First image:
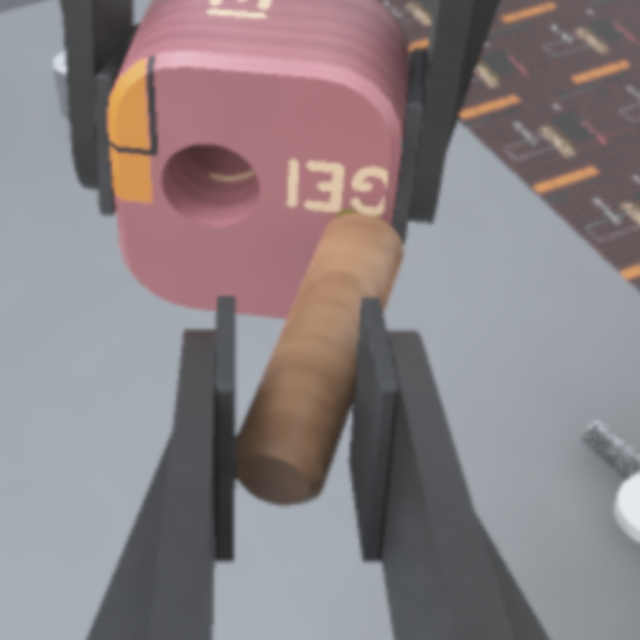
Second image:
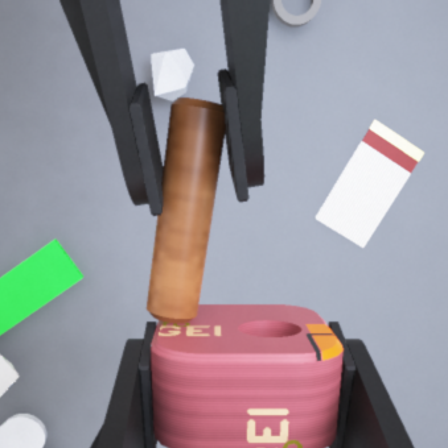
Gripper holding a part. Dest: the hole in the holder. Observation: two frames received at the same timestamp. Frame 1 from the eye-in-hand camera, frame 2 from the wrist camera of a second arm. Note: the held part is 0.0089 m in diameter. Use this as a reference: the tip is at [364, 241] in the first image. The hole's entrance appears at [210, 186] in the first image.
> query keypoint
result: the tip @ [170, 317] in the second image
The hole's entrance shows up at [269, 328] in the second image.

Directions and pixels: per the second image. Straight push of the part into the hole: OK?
Not yet. Swing the part's rear end 8.9 degrees left, pivoting on its tip. Shift the part 17 mm right and 4 mm closer to the camera. Then push it straight in.
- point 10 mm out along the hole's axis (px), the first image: [193, 246]
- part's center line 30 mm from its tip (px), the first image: [287, 442]
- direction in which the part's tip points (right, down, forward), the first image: [0.31, -0.71, 0.63]
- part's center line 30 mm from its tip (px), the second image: [196, 133]
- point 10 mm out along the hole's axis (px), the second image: [272, 268]
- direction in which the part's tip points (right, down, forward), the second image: [-0.15, 0.92, 0.35]
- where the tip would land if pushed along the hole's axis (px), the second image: [171, 321]
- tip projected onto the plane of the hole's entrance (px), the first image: [365, 237]
